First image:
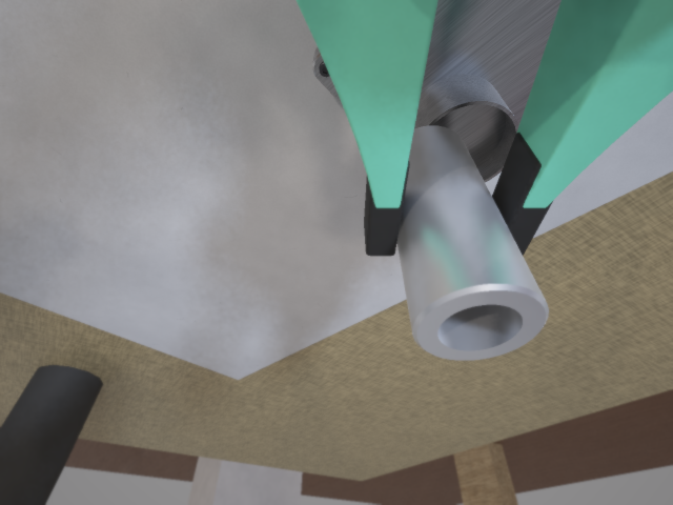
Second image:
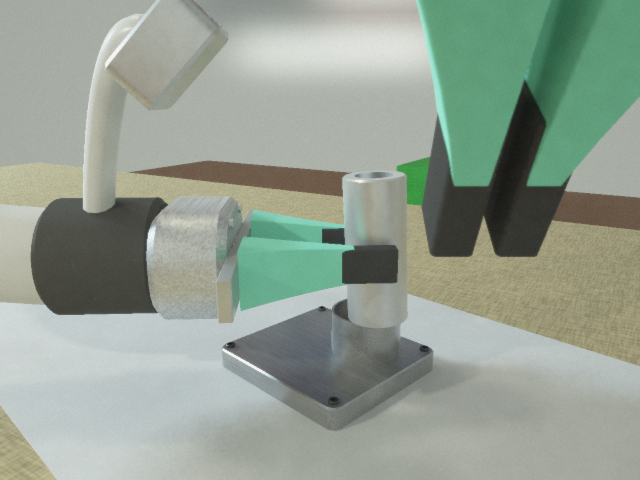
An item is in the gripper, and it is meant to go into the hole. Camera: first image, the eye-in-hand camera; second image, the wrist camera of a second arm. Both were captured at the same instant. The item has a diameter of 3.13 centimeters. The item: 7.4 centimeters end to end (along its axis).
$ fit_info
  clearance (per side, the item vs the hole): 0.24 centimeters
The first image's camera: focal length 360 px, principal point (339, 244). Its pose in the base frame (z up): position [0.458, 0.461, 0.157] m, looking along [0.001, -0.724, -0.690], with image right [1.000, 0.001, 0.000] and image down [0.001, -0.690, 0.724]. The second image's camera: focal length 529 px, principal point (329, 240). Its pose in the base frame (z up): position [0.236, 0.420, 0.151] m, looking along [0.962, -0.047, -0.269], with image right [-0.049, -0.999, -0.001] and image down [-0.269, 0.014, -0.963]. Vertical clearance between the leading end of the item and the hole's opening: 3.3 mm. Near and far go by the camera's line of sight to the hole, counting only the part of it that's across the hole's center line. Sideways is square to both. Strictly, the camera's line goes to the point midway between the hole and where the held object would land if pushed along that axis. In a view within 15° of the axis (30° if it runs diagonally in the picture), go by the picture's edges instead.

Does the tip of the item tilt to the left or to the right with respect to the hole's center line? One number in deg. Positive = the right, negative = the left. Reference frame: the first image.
-1
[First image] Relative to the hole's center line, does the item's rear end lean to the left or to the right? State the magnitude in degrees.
1 degree right
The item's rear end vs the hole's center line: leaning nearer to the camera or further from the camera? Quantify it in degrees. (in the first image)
2 degrees nearer
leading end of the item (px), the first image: (425, 164)
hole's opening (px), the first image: (466, 150)
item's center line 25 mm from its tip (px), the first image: (438, 203)
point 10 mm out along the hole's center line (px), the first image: (473, 164)
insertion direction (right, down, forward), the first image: [0.00, -0.72, 0.69]
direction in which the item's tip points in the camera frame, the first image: [0.00, -0.69, 0.72]
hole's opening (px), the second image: (366, 309)
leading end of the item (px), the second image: (377, 315)
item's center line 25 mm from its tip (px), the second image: (376, 270)
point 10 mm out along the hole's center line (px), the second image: (366, 292)
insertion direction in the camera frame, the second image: [0.00, 0.96, 0.27]
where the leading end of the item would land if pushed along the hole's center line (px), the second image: (377, 321)
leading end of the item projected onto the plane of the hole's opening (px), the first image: (423, 159)
